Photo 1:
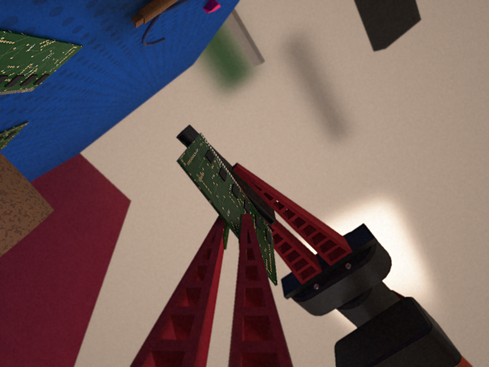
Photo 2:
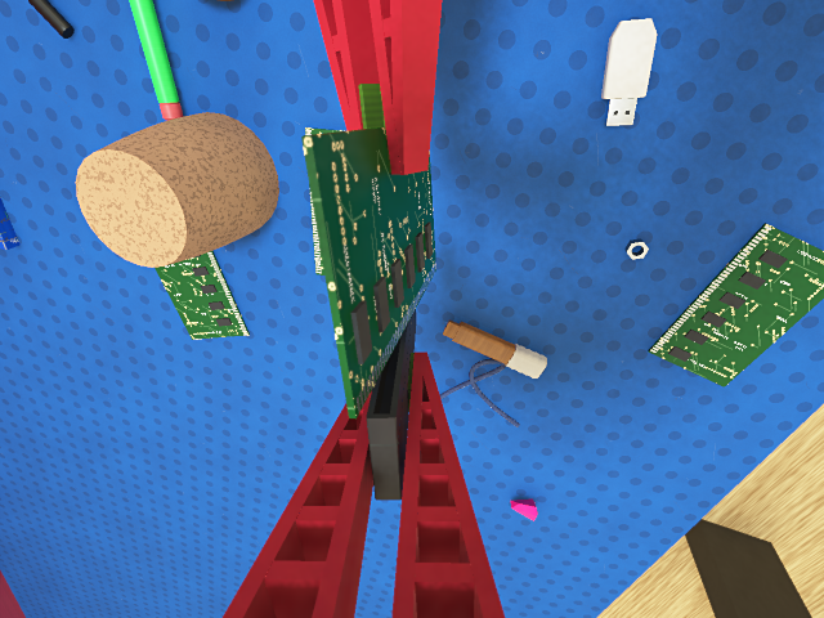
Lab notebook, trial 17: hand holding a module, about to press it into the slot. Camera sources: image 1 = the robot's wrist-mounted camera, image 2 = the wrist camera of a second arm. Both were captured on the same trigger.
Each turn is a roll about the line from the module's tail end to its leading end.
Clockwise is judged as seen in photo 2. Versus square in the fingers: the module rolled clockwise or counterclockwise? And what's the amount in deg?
31 degrees counterclockwise

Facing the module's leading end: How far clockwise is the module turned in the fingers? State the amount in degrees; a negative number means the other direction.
31

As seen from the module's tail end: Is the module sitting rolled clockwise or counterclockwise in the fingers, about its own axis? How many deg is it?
31 degrees counterclockwise

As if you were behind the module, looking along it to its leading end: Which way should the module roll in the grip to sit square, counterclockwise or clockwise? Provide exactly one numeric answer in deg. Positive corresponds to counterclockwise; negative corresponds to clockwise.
-31
